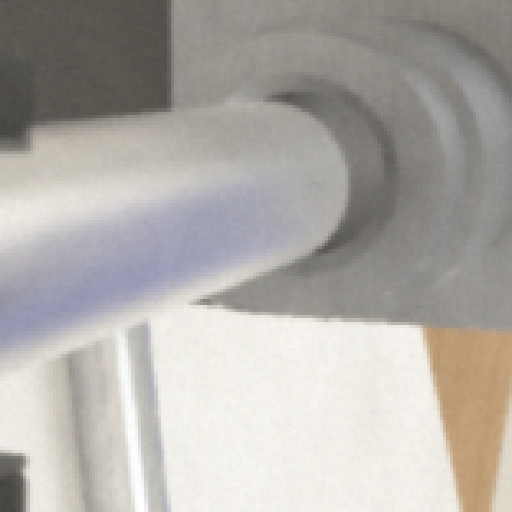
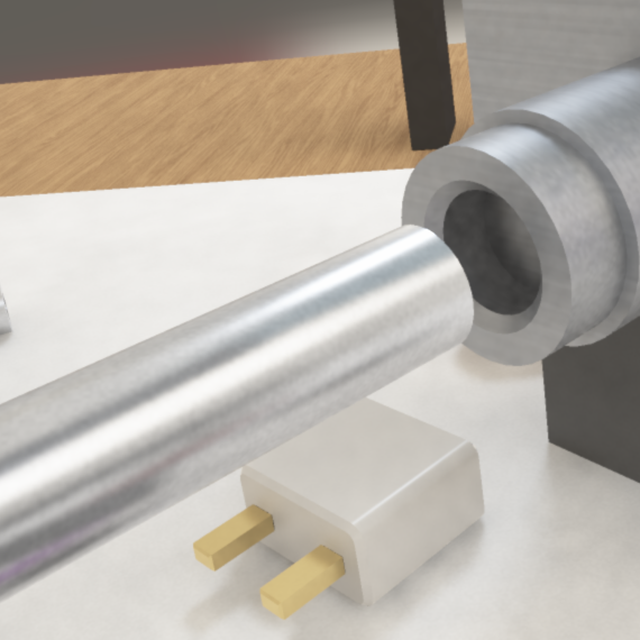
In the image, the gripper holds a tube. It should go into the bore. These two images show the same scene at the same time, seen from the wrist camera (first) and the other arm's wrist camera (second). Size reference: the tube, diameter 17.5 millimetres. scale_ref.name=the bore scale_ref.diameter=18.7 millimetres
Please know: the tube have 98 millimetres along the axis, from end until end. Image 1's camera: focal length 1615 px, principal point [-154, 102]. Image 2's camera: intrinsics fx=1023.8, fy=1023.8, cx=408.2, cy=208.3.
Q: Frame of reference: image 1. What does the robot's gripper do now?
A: It's lined up and straight, so guide it straight in.
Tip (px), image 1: [265, 182]
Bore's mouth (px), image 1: [295, 174]
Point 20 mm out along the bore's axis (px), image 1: [239, 188]
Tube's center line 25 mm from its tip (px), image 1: [185, 202]
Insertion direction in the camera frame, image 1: [0.52, -0.03, 0.85]
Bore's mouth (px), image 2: [480, 258]
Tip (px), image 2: [426, 287]
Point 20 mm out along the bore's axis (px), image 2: [371, 312]
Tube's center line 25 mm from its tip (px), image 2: [273, 363]
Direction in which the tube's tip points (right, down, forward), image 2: [0.73, -0.32, 0.60]
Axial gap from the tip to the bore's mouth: 1.1 cm
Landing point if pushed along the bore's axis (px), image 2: [480, 259]
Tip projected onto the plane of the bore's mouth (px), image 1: [293, 175]
